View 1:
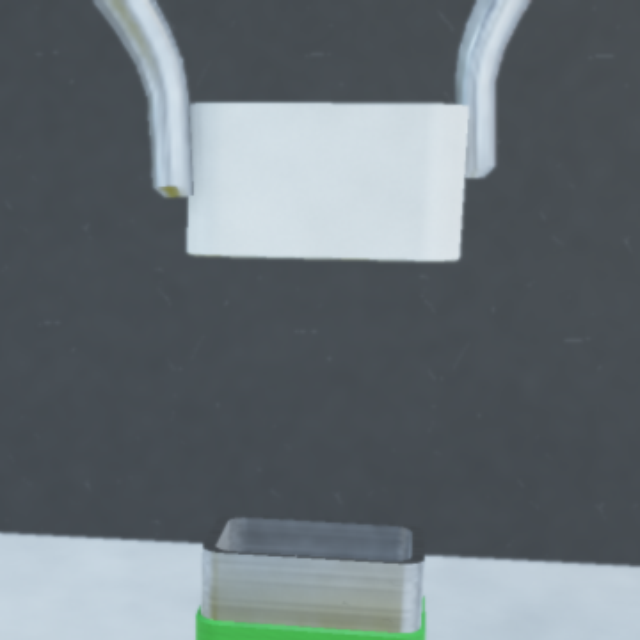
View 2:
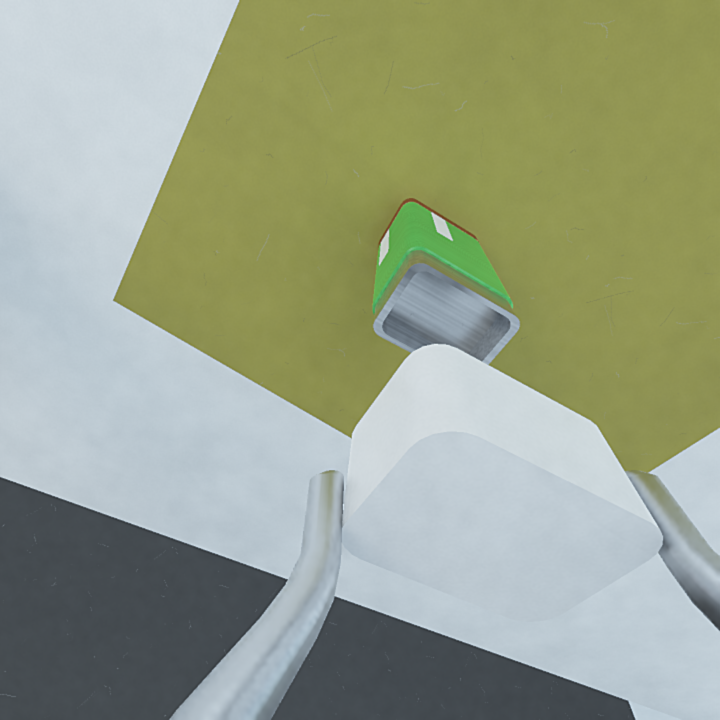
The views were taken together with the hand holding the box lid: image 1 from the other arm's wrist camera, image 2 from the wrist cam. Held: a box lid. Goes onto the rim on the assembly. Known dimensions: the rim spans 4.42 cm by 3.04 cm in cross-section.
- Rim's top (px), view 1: (315, 538)
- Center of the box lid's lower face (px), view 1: (324, 252)
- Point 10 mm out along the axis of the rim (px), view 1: (317, 491)
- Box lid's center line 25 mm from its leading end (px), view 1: (329, 119)
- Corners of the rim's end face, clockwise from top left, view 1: (219, 514), (423, 525), (425, 565), (198, 551)
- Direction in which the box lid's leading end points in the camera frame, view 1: [-0.01, 0.97, 0.25]
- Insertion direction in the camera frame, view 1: [-0.02, 0.97, 0.25]
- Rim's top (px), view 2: (445, 326)
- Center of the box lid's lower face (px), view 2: (472, 440)
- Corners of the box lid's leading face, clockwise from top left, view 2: (425, 330), (615, 433), (508, 522), (340, 446)
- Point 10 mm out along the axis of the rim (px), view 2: (448, 340)
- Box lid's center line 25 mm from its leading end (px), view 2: (494, 532)
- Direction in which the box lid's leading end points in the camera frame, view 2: [0.07, -0.52, 0.85]
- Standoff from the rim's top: 57.8 mm
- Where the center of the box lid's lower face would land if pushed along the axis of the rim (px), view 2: (447, 327)
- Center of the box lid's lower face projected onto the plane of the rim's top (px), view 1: (312, 537)
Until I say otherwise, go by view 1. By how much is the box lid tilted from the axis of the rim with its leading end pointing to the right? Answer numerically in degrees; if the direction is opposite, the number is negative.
0
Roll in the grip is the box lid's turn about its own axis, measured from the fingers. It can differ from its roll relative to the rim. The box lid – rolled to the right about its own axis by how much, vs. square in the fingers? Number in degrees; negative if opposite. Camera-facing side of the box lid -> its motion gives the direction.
-29
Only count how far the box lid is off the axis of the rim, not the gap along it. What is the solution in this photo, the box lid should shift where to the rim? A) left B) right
B
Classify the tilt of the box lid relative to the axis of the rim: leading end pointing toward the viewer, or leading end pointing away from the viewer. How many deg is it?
0 degrees
